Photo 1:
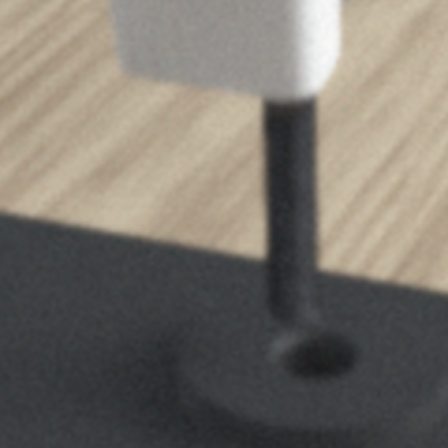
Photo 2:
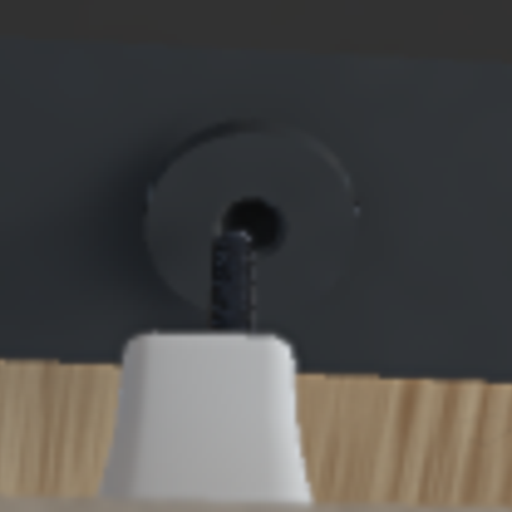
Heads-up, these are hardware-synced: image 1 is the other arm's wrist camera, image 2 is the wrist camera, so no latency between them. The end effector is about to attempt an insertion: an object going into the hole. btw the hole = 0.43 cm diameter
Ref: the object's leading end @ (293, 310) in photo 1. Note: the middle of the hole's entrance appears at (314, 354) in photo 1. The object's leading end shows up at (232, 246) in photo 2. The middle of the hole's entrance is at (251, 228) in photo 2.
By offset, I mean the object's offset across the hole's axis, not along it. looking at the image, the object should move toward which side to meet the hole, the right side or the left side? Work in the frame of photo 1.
the right side
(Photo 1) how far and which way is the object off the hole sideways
1.3 mm left
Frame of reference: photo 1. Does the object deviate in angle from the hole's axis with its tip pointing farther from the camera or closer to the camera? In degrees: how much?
Farther, 8°
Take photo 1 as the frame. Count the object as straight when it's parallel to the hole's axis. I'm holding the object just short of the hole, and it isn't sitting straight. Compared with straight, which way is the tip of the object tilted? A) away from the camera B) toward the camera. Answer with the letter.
A
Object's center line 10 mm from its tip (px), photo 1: (290, 163)
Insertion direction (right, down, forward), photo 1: [-0.02, 0.84, 0.55]
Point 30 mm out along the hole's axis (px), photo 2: (250, 470)
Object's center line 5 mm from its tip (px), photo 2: (231, 290)
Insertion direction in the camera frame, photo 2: [-0.01, -0.39, 0.92]
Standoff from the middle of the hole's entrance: 2.7 mm
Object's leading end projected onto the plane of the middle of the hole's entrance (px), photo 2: (232, 227)
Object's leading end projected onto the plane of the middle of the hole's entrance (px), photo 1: (292, 350)
